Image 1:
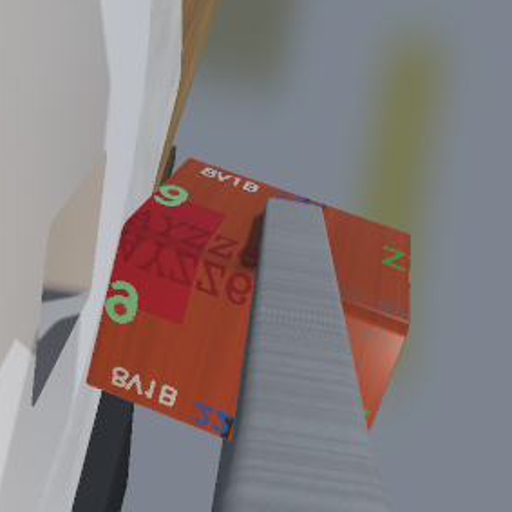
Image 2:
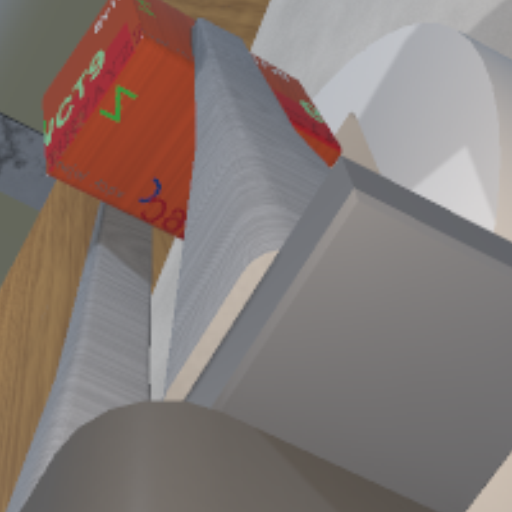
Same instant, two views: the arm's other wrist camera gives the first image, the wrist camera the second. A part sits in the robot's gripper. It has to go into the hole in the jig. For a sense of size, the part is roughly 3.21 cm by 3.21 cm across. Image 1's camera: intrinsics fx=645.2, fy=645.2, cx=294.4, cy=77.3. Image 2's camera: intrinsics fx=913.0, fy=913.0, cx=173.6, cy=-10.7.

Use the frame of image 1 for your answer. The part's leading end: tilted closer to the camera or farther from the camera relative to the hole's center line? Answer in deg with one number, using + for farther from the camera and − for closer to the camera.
7
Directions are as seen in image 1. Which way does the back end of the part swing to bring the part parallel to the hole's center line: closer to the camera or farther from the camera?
Farther
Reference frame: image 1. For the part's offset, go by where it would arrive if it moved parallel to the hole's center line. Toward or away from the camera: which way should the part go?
Toward the camera
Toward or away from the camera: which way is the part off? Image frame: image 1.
Away from the camera
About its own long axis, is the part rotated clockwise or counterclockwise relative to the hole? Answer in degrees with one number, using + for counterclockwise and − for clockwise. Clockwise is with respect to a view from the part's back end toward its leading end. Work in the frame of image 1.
1
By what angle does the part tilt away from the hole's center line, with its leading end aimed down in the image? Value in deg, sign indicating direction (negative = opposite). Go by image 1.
-11
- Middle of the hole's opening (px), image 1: [73, 265]
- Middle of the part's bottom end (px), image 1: [142, 260]
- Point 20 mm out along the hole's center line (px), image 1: [185, 282]
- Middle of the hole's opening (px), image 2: [323, 205]
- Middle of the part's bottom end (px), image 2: [273, 170]
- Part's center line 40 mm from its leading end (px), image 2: [114, 85]
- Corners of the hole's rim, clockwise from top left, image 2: [352, 108], [382, 179], [290, 315], [276, 226]
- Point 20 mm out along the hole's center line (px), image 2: [239, 162]
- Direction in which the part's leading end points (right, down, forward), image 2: [0.81, 0.48, 0.32]
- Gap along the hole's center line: 11.3 mm
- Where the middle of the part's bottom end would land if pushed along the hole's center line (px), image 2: [320, 194]
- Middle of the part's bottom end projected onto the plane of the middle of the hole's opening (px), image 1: [81, 251]
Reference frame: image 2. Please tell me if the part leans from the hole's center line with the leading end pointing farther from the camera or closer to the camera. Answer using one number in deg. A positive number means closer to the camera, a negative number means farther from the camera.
-13
